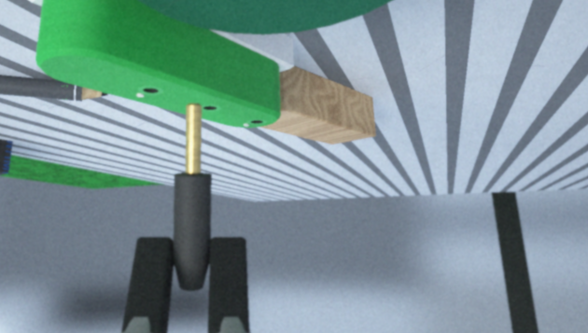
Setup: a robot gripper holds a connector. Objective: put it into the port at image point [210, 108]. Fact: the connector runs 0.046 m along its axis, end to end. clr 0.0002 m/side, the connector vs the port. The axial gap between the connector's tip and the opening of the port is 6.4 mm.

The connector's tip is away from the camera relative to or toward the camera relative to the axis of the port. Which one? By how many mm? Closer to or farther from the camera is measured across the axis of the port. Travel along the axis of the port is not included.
24.2 mm toward

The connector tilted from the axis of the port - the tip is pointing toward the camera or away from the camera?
Toward

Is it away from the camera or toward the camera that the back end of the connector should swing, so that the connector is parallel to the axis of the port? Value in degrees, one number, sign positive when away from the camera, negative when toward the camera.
-15

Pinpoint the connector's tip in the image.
[194, 103]

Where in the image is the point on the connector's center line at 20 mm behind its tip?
[192, 182]

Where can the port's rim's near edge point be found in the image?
[210, 105]

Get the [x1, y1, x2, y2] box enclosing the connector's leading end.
[188, 103, 199, 103]

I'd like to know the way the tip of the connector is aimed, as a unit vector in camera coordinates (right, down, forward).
[0.02, -1.00, -0.02]

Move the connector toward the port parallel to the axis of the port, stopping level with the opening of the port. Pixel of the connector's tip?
[194, 79]

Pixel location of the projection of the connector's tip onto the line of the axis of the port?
[209, 127]
